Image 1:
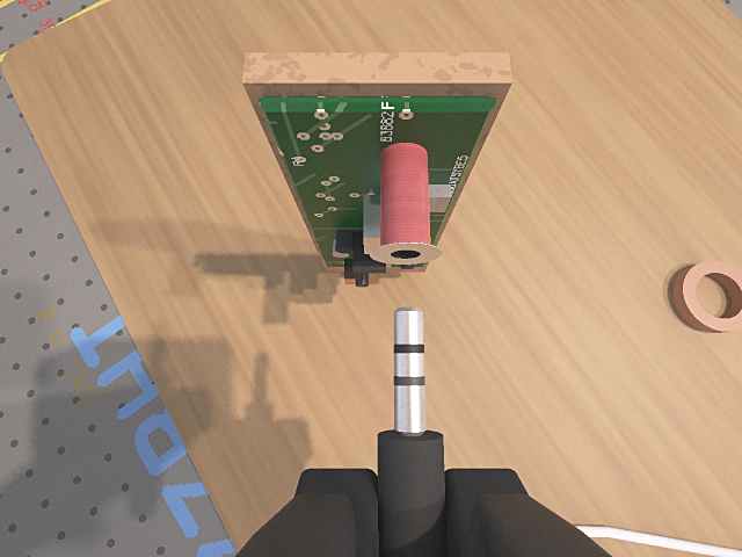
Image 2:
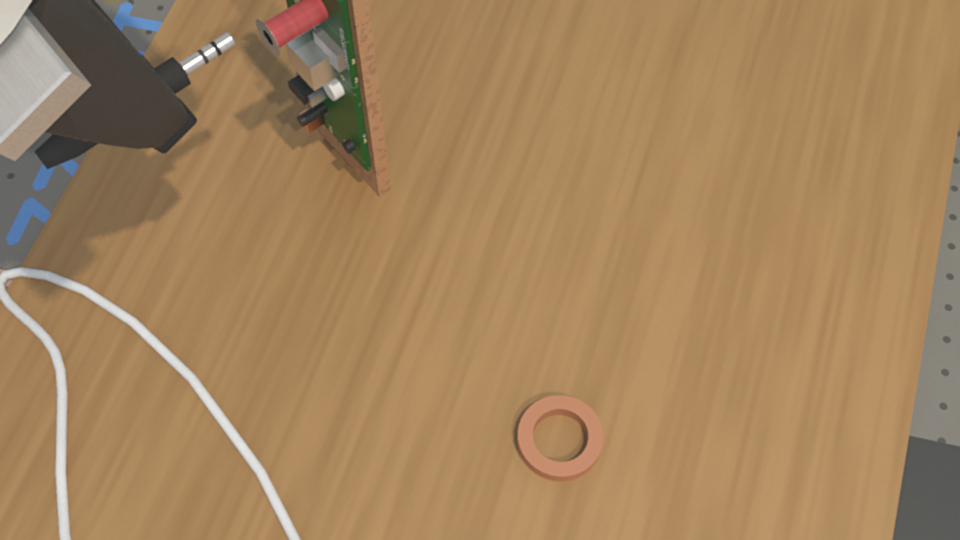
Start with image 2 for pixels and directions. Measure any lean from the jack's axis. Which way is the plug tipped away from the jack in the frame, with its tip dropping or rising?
rising
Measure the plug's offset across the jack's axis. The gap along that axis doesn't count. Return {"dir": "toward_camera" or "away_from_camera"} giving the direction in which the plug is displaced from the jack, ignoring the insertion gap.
{"dir": "toward_camera"}
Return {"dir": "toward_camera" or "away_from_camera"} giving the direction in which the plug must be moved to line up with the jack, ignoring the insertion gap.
{"dir": "away_from_camera"}
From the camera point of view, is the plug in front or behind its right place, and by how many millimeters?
In front, 5 mm
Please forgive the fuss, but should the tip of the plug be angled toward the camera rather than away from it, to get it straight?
No
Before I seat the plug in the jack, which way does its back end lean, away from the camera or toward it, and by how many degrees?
Away from the camera, by 2 degrees.
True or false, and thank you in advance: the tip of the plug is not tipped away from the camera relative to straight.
True
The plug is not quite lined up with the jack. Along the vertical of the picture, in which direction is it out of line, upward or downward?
Upward
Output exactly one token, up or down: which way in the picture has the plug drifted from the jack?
up
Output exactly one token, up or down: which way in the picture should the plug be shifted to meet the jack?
down
